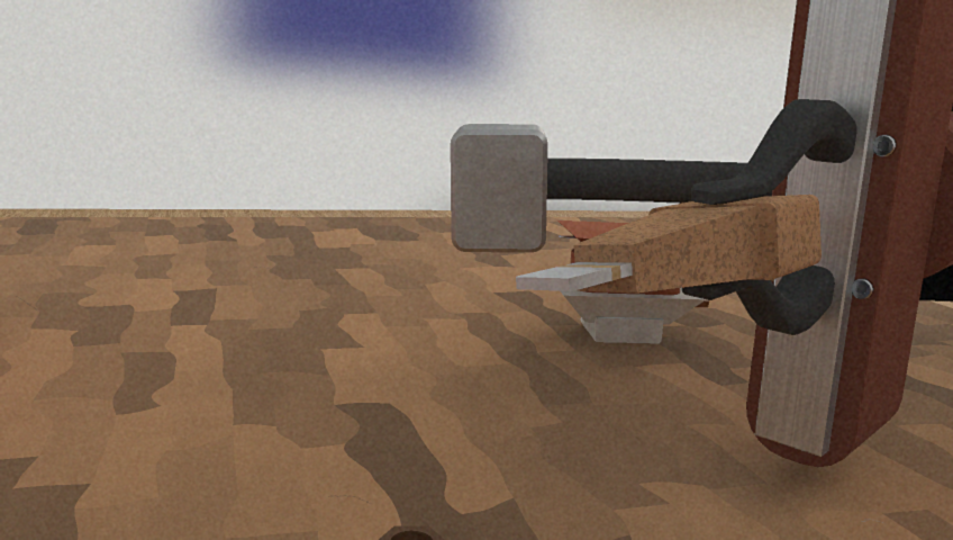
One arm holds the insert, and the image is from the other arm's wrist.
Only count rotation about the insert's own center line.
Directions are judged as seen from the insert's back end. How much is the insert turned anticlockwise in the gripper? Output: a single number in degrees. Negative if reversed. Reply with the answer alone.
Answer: -10

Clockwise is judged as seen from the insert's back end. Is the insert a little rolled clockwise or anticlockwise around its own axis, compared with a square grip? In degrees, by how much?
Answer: clockwise, 10 degrees

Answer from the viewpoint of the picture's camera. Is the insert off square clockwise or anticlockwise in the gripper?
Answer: anticlockwise

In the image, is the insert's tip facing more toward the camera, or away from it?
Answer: toward

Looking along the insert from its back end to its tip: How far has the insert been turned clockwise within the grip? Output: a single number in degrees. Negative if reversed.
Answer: 10
